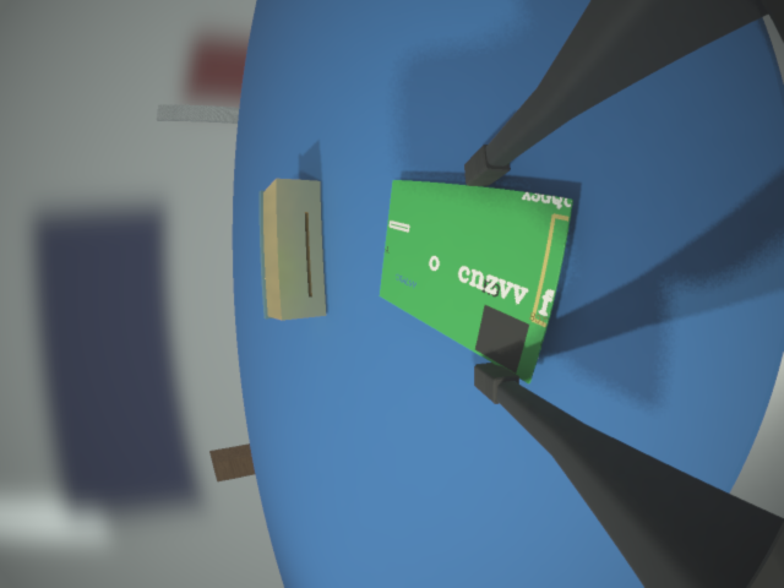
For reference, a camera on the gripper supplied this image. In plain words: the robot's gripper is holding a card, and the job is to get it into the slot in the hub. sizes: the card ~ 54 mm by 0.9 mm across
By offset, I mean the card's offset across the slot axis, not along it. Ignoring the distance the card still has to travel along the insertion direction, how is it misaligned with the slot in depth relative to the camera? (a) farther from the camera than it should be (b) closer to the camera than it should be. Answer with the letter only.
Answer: a
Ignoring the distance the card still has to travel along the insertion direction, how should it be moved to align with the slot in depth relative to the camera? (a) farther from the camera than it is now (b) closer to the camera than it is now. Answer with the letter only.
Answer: b
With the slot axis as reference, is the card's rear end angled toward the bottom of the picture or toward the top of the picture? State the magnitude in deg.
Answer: Down, 16.4°
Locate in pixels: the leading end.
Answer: (386, 239)
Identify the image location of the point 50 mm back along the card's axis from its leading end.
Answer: (464, 265)
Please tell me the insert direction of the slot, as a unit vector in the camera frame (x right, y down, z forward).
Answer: [-0.54, 0.00, 0.84]
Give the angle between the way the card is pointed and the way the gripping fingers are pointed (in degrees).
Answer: 32.3°
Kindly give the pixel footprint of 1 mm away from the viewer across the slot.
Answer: 1.4
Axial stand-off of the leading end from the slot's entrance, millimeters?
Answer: 80.8 mm
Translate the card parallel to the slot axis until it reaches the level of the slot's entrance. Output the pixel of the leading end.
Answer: (318, 254)
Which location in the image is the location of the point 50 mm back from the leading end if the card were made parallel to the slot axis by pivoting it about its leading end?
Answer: (467, 222)
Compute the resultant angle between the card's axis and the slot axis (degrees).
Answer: 16.9°
